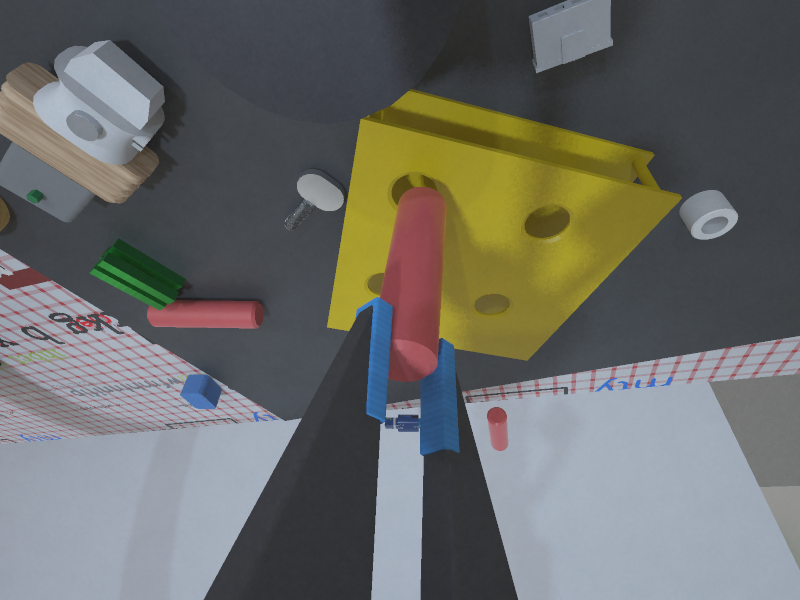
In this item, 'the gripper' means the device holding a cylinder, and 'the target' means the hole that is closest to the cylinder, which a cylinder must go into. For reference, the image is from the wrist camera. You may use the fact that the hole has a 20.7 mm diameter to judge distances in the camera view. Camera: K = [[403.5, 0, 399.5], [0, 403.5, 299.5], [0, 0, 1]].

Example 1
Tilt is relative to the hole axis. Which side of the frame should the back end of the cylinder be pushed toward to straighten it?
Right
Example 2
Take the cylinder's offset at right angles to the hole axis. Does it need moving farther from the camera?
Yes.
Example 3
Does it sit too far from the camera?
No.
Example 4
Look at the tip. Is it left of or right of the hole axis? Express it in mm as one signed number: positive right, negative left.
3.7
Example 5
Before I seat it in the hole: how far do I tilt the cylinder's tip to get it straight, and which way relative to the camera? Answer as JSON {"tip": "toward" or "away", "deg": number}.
{"tip": "toward", "deg": 3}
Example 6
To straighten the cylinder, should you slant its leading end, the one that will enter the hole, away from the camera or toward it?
toward
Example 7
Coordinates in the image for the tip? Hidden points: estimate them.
x=422, y=205
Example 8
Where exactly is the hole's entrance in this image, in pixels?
x=414, y=195
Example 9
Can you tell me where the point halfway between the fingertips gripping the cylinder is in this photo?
x=407, y=328
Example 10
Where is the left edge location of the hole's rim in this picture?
x=391, y=195
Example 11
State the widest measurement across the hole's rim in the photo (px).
46
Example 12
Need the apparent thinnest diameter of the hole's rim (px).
38
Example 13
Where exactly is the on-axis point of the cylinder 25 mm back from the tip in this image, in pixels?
x=417, y=243
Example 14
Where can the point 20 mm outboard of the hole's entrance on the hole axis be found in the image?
x=413, y=225
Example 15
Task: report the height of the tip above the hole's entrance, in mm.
10.7
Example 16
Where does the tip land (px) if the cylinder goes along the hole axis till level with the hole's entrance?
x=422, y=190
